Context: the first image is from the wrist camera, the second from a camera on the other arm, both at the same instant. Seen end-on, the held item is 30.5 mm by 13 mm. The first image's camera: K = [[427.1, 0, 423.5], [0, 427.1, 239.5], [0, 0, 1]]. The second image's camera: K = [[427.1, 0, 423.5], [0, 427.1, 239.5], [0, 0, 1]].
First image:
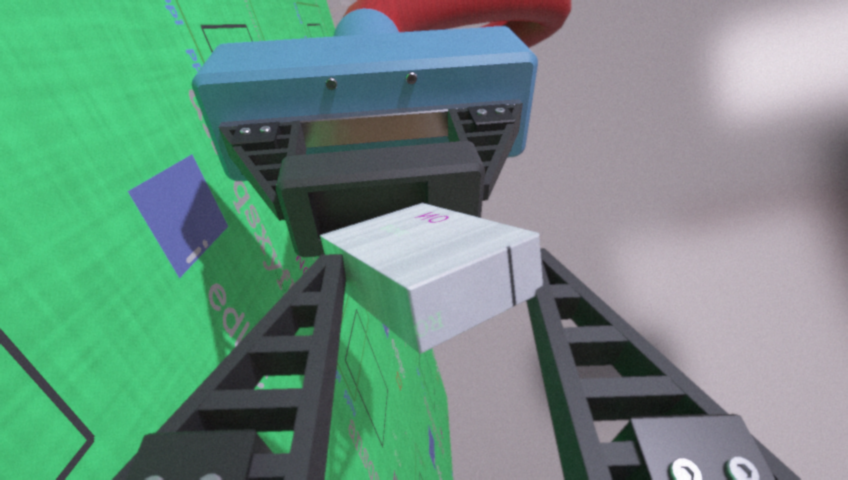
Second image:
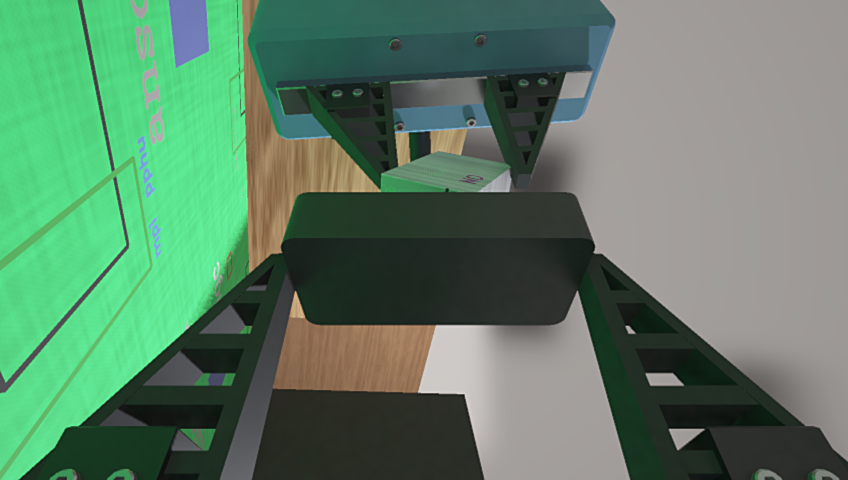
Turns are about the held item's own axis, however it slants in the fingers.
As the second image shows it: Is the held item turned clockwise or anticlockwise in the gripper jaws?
clockwise
